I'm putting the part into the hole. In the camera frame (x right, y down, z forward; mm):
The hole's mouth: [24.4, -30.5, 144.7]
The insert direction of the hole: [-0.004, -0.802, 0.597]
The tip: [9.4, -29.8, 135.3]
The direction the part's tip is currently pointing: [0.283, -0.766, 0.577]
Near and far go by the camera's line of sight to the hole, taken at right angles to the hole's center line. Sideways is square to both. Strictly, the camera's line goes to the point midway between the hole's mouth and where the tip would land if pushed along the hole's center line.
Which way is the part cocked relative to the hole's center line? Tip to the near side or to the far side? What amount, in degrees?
3 degrees to the far side
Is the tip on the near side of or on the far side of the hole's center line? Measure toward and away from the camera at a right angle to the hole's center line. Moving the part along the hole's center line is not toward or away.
Near side
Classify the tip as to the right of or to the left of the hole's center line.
Left
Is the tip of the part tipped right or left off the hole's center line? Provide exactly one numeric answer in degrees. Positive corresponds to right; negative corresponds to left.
16
